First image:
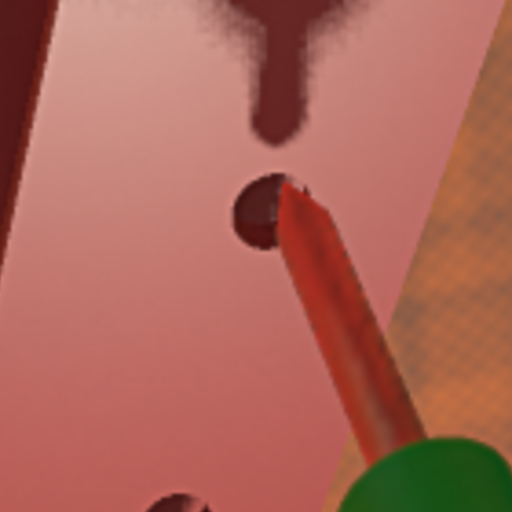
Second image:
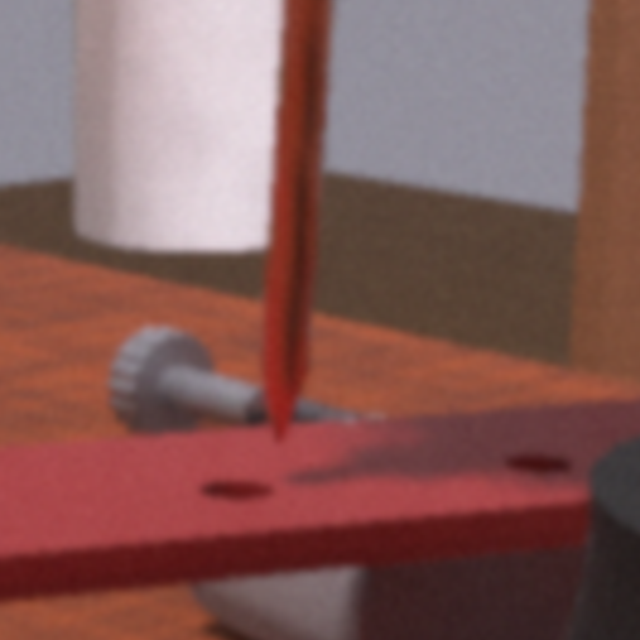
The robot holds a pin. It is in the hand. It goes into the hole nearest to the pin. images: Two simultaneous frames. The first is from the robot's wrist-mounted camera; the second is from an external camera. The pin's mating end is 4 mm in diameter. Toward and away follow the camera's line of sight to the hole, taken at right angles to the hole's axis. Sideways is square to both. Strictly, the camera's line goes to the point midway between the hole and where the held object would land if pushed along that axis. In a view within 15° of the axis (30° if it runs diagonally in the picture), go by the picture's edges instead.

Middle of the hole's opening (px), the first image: (271, 212)
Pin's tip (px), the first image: (285, 185)
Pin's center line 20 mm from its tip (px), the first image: (353, 346)
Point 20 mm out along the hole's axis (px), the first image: (312, 369)
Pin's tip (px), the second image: (279, 441)
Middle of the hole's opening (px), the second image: (236, 489)
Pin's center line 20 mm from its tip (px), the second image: (295, 195)
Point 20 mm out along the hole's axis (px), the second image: (242, 239)
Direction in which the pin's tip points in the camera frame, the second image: [-0.07, 0.95, 0.30]
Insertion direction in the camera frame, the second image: [-0.03, 0.97, 0.23]
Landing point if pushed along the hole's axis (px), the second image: (278, 484)
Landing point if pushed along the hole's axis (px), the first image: (278, 160)
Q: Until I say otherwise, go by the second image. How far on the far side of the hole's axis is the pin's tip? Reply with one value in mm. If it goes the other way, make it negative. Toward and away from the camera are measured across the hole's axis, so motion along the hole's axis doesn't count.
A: 2.1
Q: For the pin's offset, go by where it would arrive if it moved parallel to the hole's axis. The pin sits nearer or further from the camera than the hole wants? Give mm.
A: Further, 2.1 mm.
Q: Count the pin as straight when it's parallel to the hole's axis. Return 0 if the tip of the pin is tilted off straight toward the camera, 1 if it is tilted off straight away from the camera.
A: 1
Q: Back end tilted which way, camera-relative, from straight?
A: Toward the camera.
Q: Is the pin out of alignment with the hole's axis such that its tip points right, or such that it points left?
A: Left
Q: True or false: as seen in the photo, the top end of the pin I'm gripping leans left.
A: False
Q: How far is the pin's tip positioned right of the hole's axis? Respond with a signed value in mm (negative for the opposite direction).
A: 3.3
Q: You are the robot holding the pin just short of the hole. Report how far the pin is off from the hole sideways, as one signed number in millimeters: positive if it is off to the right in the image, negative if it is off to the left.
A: +3.3 mm
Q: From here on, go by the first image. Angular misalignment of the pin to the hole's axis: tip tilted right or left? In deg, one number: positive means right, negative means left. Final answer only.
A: -4
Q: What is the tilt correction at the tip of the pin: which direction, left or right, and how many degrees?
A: Right, 4°
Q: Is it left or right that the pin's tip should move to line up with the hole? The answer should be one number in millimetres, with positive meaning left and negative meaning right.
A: 1.4
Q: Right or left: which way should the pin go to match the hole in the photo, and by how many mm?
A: Left, 1.4 mm
